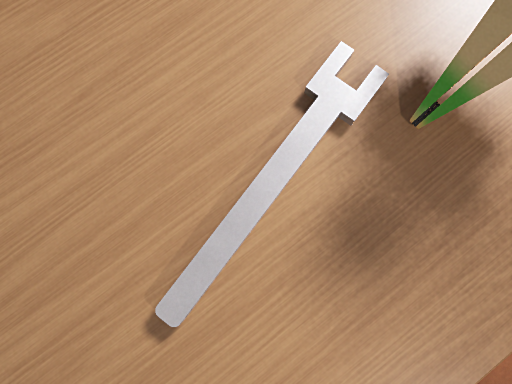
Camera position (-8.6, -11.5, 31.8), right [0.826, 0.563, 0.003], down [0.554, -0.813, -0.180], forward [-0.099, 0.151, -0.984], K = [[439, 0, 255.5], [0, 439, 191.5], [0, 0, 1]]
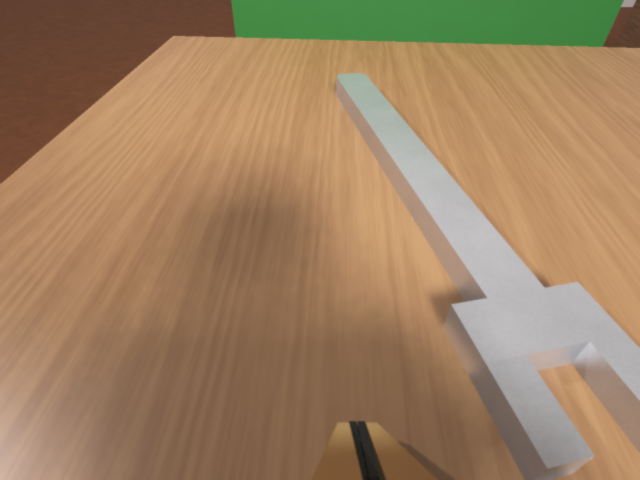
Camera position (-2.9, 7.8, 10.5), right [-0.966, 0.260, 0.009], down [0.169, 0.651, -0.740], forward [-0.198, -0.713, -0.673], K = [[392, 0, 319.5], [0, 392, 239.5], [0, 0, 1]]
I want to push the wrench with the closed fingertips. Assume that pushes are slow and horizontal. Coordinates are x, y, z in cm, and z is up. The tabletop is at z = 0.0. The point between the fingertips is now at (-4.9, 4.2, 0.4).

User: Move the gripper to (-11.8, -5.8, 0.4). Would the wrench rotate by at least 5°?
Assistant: No.

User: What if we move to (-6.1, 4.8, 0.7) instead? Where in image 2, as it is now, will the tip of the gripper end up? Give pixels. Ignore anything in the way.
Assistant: (414, 440)
